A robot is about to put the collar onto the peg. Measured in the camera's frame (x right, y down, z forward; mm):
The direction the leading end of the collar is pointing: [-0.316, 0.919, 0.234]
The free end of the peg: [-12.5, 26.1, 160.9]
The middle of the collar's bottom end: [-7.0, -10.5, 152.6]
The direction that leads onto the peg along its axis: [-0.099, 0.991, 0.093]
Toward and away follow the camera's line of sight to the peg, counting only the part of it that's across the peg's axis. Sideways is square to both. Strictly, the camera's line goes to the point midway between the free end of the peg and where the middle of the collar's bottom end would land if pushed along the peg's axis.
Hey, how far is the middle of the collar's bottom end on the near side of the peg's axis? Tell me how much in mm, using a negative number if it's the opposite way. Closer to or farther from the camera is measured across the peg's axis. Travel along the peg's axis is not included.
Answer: 4.9
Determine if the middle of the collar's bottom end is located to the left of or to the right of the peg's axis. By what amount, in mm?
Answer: 1.5 mm right
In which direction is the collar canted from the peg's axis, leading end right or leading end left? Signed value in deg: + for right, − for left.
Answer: -12
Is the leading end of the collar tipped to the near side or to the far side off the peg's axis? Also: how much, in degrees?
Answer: 9 degrees to the far side
